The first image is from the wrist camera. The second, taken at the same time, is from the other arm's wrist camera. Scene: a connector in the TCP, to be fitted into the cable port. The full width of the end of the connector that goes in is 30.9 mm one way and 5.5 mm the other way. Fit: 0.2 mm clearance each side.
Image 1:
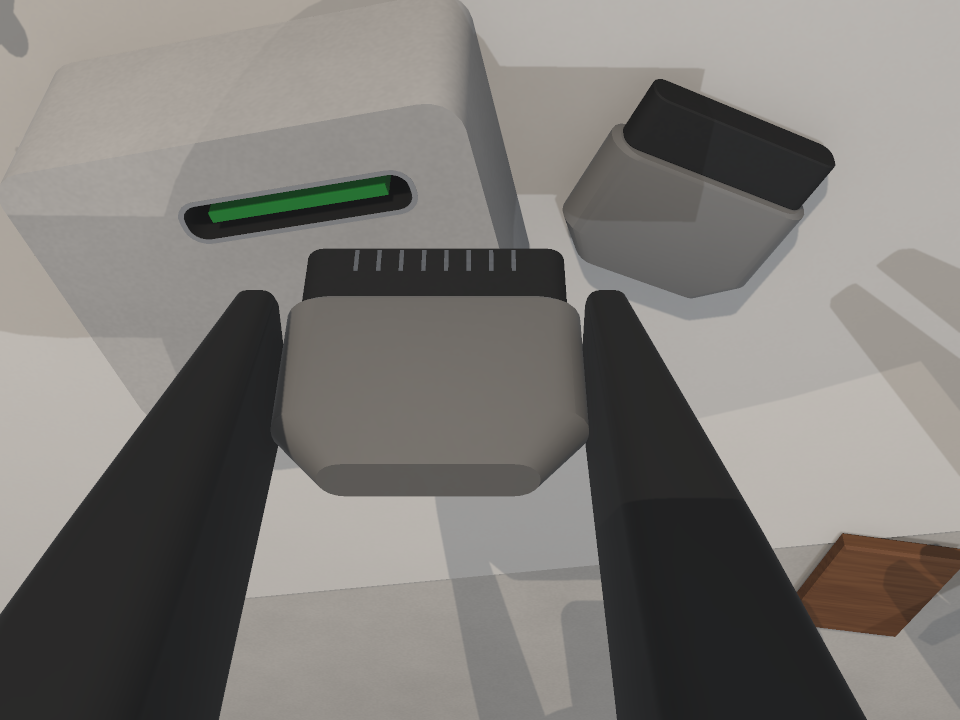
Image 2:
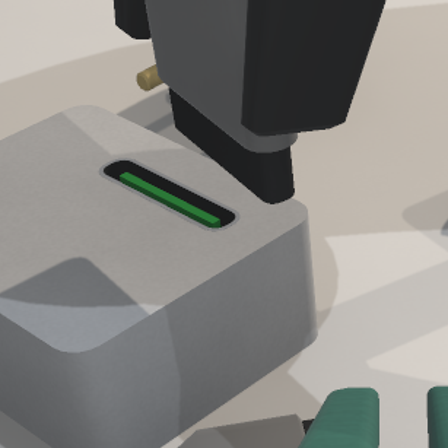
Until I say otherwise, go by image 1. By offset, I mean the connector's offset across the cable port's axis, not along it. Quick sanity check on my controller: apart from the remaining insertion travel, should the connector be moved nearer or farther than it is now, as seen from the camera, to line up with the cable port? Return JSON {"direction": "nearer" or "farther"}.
{"direction": "farther"}
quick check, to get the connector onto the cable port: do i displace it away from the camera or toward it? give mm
away from the camera, 7.0 mm
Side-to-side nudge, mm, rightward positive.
-18.3 mm
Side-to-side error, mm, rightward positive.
18.3 mm
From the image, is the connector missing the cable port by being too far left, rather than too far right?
No
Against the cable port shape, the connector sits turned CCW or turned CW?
CW
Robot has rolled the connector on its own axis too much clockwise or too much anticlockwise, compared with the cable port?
clockwise
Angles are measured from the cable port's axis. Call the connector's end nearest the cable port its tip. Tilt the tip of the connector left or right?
Right
